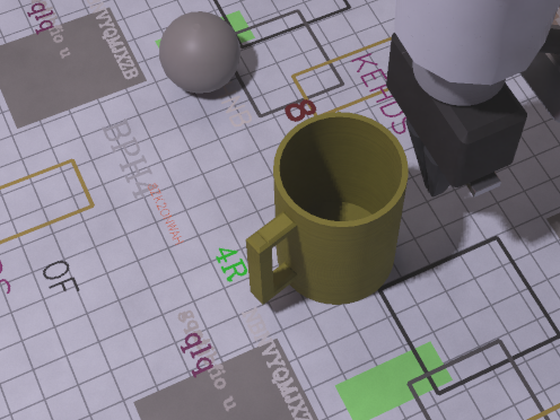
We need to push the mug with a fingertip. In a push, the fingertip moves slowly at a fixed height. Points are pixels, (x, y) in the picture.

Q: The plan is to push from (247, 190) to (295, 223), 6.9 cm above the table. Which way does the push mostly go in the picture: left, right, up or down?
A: right

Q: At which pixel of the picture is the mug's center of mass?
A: (330, 223)

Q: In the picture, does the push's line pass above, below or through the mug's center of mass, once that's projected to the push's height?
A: Below it

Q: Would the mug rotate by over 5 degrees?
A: Yes
